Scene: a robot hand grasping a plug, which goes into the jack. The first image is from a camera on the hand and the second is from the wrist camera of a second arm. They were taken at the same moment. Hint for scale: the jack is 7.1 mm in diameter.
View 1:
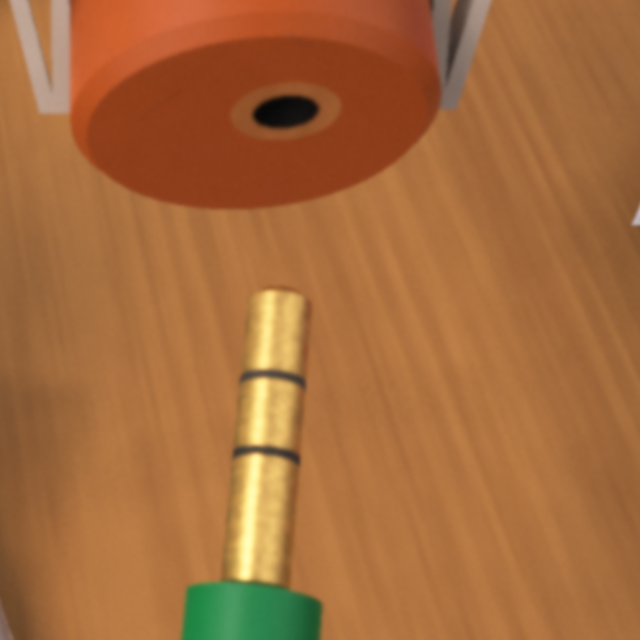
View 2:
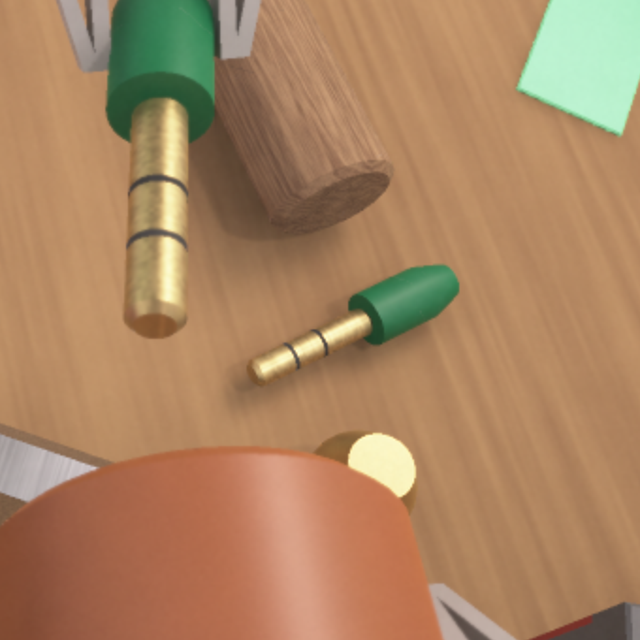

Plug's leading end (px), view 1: [280, 295]
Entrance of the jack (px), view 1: [285, 112]
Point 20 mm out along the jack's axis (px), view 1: [300, 286]
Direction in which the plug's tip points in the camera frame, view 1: [0.14, -0.92, 0.36]
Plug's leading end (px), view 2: [154, 326]
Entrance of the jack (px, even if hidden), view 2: [161, 527]
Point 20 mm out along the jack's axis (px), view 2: [133, 342]
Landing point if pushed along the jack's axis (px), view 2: [186, 521]
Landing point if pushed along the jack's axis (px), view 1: [265, 108]
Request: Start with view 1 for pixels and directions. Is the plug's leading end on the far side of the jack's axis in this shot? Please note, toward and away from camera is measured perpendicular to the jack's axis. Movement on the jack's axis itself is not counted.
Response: No
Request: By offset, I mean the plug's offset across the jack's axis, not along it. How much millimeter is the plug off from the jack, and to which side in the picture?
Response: 2.0 mm to the left
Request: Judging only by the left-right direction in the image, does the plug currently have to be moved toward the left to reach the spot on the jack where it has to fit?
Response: No
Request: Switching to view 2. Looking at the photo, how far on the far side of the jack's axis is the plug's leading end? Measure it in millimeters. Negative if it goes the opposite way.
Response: -0.5
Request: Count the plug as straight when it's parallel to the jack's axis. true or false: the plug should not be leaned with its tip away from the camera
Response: false
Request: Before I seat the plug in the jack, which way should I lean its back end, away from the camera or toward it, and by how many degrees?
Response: Toward the camera, by 2 degrees.
